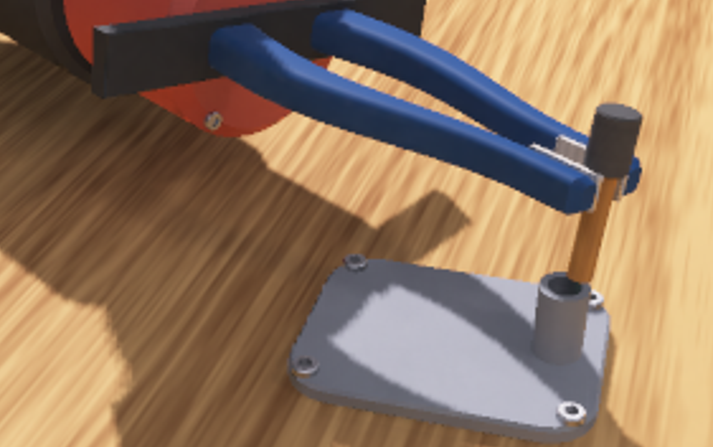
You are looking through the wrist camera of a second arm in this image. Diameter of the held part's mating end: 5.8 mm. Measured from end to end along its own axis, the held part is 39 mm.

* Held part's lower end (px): (579, 276)
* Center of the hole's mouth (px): (564, 286)
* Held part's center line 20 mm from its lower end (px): (599, 193)
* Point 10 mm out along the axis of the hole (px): (569, 248)
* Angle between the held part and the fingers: 90.0°
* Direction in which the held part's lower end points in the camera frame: [-0.13, 0.89, 0.45]
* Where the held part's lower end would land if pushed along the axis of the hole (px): (577, 293)
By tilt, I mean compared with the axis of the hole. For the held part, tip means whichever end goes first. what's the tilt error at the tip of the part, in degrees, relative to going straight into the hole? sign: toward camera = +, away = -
+7.1°
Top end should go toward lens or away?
toward
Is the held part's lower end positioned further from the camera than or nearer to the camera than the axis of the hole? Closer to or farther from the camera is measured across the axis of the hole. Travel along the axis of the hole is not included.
Nearer
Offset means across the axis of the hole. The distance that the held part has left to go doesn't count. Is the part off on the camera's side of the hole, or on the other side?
the camera's side
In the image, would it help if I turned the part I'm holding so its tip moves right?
Yes
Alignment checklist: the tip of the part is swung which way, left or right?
left
